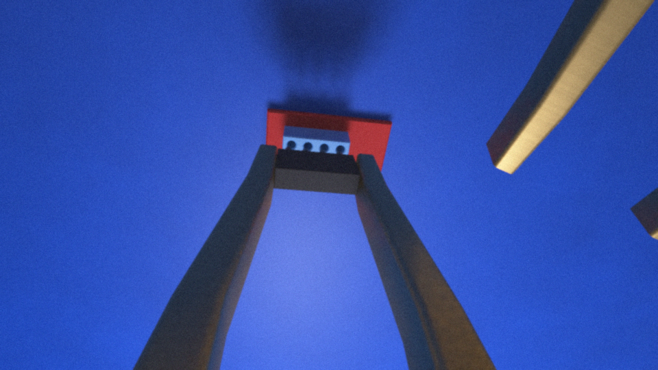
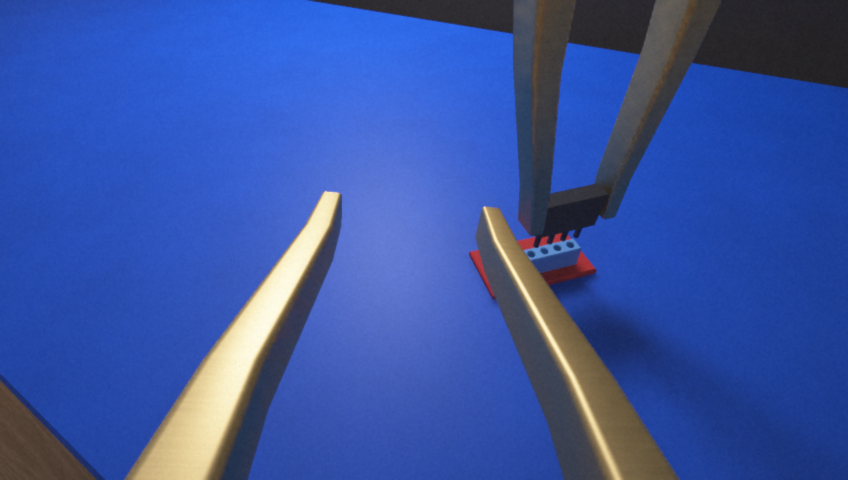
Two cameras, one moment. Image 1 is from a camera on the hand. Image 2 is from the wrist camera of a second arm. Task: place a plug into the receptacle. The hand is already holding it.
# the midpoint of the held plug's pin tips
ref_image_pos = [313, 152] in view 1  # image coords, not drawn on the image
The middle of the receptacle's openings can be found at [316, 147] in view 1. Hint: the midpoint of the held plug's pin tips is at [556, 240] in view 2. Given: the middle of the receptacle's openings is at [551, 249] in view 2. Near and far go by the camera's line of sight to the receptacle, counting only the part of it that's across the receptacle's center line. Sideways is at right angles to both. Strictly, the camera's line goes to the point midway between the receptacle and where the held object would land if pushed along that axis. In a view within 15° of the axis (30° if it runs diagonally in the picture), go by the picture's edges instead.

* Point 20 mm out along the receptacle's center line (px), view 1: [316, 166]
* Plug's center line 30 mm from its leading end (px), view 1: [316, 177]
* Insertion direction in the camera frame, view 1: [-0.04, -0.52, 0.86]
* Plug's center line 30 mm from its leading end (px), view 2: [571, 201]
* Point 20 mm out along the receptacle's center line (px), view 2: [558, 222]
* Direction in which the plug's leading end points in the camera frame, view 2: [0.00, 0.64, 0.76]
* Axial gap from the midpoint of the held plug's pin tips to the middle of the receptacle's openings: 6.7 mm
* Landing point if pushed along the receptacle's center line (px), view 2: [553, 249]
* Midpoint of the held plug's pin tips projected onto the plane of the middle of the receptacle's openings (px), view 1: [313, 145]
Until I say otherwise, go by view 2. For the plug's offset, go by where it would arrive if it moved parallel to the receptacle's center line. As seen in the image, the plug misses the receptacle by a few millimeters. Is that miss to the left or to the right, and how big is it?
To the right, 1.3 mm
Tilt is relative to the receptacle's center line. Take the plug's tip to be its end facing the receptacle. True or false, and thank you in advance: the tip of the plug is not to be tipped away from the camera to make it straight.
True
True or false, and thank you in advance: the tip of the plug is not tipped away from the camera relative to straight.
False
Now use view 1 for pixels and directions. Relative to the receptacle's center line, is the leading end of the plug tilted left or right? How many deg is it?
Left, 1.5°
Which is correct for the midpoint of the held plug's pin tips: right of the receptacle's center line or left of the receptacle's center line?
Left
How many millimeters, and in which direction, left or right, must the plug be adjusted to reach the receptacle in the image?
1.1 mm, right
